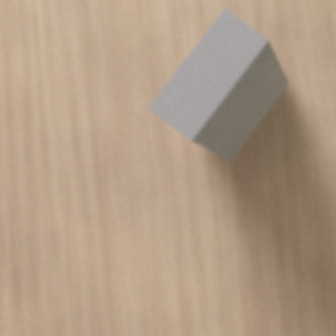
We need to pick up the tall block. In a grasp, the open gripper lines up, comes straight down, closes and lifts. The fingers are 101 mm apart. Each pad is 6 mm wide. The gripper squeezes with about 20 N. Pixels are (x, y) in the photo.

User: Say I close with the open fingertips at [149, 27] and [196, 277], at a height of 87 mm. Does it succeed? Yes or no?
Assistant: No
